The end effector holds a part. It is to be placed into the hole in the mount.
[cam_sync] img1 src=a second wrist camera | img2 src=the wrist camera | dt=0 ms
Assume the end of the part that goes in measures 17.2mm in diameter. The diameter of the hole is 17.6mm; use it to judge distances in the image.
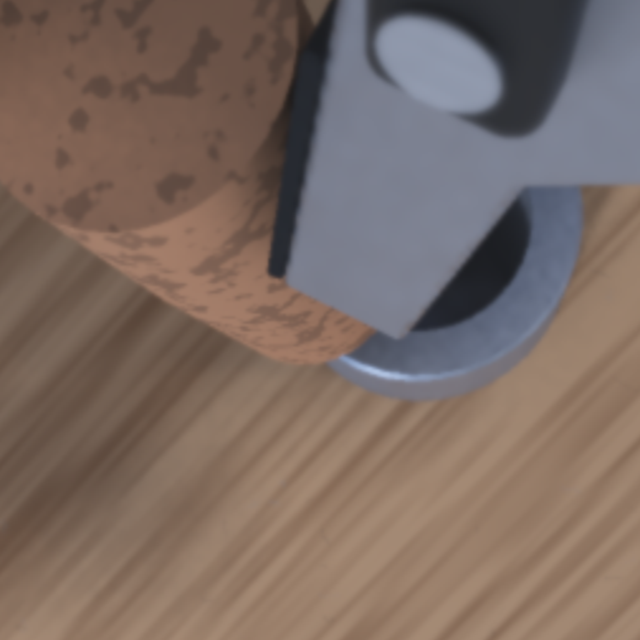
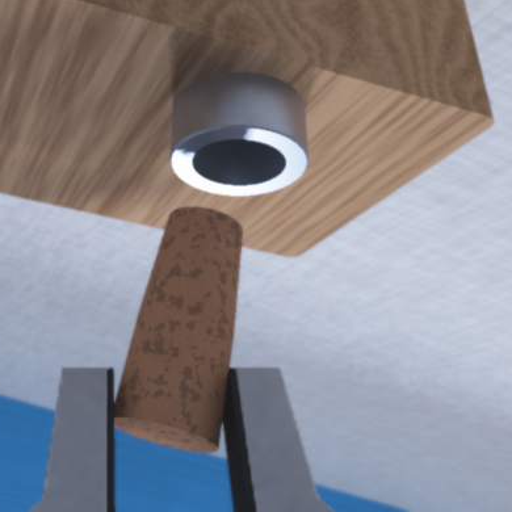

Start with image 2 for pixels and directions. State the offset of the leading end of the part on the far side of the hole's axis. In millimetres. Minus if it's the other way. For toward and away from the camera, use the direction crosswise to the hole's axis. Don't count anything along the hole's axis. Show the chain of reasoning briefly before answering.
Image 2: tip at x=205, y=225, hole at x=238, y=163
Image 1: tip at x=310, y=272, hole at x=423, y=223
Let g be the gap along the axis, d the offset away from image 2's camera, and s the offset to the right in image 2
s ≈ -6.1 mm
In image 2 it looks 11.7 mm out along the axis: 0.86 g + 0.51 d + 0.01 s = 11.7
In image 1 it looks -2.6 mm out along the axis: 0.26 g - 0.89 d - 0.38 s = -2.6
Solving: g = 8.9 mm, d = 8.1 mm
So: 8.1

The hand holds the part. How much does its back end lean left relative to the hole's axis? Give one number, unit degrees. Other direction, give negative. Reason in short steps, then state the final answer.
Tip at x=205, y=225
30 mm back along its center line: x=174, y=382
If it were straight, that would be at x=202, y=386
The difference has a component of 28.5 px left
At about 5.93 px/mm, that's 28.5 / 5.93 = 4.8 mm
Its back end leans asin(4.8 / 30) = 9° that way, so its tip points right
So: 9
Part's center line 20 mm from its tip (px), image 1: x=234, y=182
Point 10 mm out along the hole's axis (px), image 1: x=421, y=188
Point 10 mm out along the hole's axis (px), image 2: x=238, y=211
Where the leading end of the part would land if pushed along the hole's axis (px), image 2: x=206, y=184
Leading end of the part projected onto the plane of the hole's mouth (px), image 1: x=320, y=296

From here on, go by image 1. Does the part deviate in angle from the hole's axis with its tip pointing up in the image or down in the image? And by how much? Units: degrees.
3° down

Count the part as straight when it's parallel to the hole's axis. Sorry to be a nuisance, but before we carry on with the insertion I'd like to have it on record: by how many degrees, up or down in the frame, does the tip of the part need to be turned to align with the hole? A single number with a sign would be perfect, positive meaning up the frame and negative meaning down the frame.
+3°

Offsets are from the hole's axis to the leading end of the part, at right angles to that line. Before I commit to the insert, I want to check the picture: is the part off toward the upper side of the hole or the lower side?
It's off toward the lower side in the picture.

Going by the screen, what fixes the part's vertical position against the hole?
Bring it higher
